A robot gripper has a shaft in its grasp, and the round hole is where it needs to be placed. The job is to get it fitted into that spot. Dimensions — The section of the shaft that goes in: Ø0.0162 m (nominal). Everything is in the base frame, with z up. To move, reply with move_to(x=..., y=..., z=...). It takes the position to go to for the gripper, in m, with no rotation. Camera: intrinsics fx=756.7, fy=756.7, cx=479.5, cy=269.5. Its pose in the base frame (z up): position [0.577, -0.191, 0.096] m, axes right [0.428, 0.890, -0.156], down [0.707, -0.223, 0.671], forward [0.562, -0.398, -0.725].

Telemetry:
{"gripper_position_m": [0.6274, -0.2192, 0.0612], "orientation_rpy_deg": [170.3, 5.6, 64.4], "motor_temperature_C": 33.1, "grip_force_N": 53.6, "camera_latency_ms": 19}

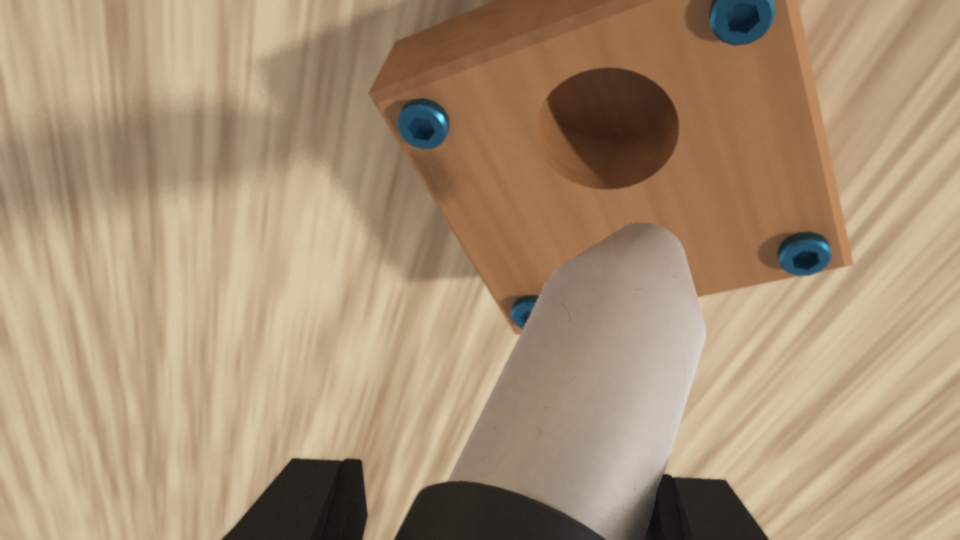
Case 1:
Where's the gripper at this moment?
[0.6274, -0.2192, 0.0612]

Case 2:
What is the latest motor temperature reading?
33.1 C

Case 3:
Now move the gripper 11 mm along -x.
move_to(x=0.6164, y=-0.2192, z=0.0612)
